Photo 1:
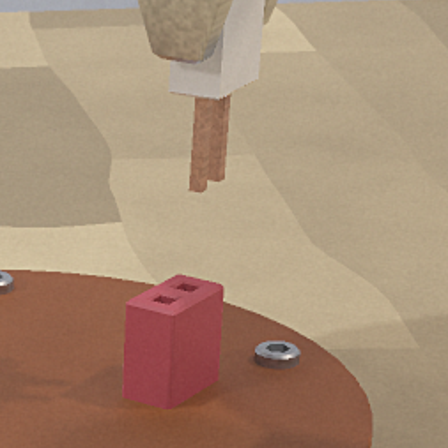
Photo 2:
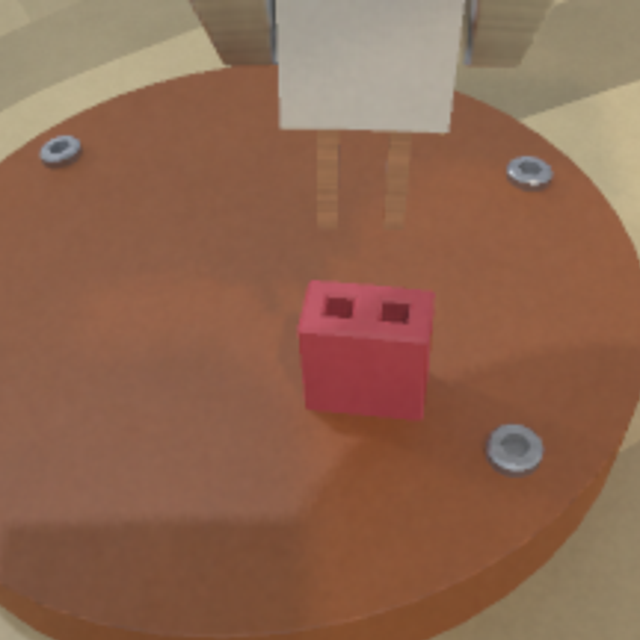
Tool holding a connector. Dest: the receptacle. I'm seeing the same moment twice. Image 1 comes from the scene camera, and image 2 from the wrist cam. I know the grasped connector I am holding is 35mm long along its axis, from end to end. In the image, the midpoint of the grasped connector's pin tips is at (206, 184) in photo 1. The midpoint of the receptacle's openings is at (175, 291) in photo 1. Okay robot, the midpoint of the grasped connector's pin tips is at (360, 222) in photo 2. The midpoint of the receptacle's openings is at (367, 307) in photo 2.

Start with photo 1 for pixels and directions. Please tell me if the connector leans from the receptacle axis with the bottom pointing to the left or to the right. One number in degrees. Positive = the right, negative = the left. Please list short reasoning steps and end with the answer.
Bottom at (206, 184)
10 mm back along its center line: (212, 99)
If it were straight, that would be at (211, 99)
The difference has a component of 1.2 px to the right
At about 8.93 px/mm, that's 1.2 / 8.93 = 0.1 mm
Its tail end leans asin(0.1 / 10) = 1° that way, so its bottom points to the left
Answer: -1

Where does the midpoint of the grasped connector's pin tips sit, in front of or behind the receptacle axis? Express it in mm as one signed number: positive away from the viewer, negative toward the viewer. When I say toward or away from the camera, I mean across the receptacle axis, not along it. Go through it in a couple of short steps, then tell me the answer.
Photo 1: bottom at (206, 184), receptacle at (175, 291)
Photo 2: bottom at (360, 222), receptacle at (367, 307)
Let g be the gap along the axis, d the offset away from photo 1's camera, and s the offset to the right in photo 1
s ≈ 2.9 mm
In photo 1 it looks 12.3 mm out along the axis: 0.94 g + 0.35 d = 12.3
In photo 2 it looks -0.5 mm across the axis (right is positive): 0.92 d + 0.38 s = -0.5
Solving: g = 13.7 mm, d = -1.7 mm
Answer: -1.7

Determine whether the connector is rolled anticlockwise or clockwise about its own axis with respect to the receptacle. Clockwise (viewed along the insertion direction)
Anticlockwise
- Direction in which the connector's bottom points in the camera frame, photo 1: [-0.01, 0.89, 0.45]
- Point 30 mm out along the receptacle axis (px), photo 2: (367, 28)
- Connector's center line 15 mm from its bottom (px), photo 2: (366, 66)
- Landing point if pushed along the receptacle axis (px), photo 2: (361, 334)
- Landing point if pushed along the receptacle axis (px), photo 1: (200, 298)

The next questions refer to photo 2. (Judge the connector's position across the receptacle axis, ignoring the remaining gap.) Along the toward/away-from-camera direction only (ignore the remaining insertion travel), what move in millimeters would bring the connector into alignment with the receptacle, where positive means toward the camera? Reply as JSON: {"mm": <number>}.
{"mm": -3.4}

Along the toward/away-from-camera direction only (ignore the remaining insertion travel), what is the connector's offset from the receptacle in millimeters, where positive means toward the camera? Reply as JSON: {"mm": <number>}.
{"mm": 3.4}
